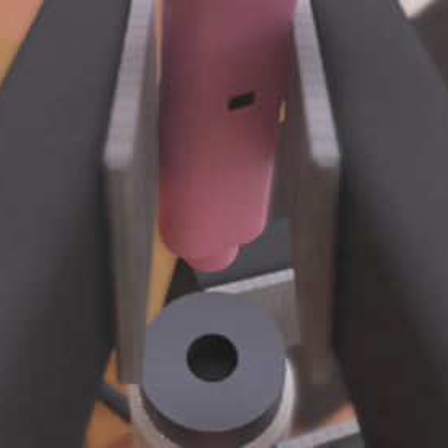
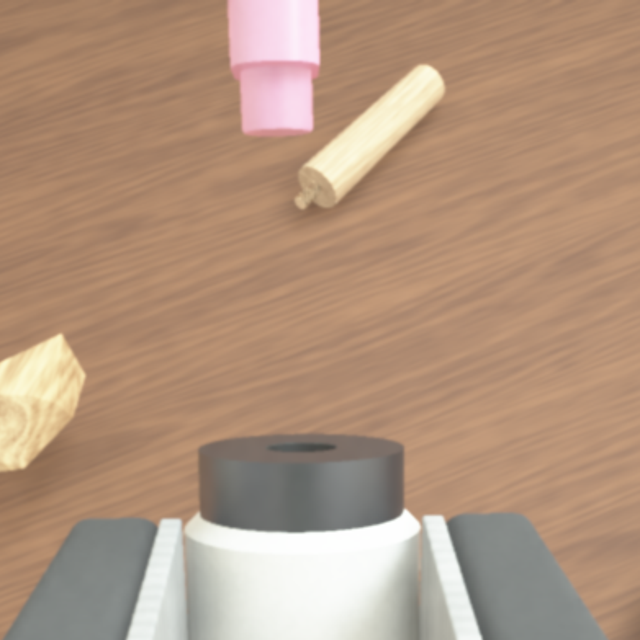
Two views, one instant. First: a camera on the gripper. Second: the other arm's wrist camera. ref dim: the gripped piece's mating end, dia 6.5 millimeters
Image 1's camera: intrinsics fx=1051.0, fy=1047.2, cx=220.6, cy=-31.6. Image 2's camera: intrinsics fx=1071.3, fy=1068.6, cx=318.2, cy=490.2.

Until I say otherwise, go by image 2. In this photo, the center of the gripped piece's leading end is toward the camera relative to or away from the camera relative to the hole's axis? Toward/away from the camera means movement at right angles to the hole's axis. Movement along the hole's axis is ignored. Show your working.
Image 2: tip at (277, 132), hole at (301, 447)
Image 1: tip at (209, 247), hole at (212, 357)
Let g be the gap along the axis, d the offset away from image 2's camera, and s the offset to the right in image 2
s ≈ -1.8 mm
In image 2 it looks 29.2 mm out along the axis: 0.99 g + 0.14 d = 29.2
In image 1 it looks -0.7 mm across the axis (right is positive): -0.91 d - 0.41 s = -0.7
Solving: g = 29.3 mm, d = 1.6 mm
=> away

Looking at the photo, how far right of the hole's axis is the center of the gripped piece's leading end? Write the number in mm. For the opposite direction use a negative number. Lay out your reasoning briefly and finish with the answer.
Tip at (277, 132), hole at (301, 447)
Gap along the axis ≈ 29.3 mm
Pushed straight in, it lands at (282, 445)
Its miss has a component of 18.5 px left
Scale that way ≈ 10.33 px/mm
Offset = 18.5 / 10.33 = 1.8 mm
=> -1.8
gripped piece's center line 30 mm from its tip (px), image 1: (223, 67)
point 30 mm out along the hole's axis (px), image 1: (216, 226)
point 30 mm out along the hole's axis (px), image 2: (297, 121)
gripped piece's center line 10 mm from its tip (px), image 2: (273, 17)
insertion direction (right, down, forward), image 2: [0.01, 0.98, 0.18]
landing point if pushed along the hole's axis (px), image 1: (206, 373)
